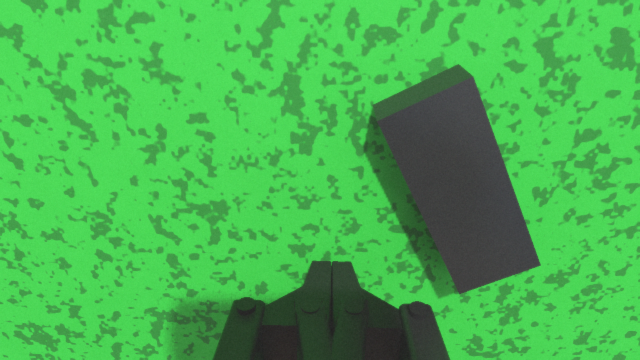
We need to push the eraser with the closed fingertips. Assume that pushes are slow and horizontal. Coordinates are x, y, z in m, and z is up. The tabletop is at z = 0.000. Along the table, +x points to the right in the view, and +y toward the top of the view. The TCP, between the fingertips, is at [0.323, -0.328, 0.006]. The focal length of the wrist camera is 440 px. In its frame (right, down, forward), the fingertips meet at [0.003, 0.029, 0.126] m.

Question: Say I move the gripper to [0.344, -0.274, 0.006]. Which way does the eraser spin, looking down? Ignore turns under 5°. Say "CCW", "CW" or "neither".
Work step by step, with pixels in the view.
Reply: The push goes from [331, 281] to [425, 98].
In the view, it goes mostly up.
The center of mass is at [459, 187].
The push's line passes left of the center of mass.
Pushing up, left of the center of mass, turns it clockwise.
Answer: CW
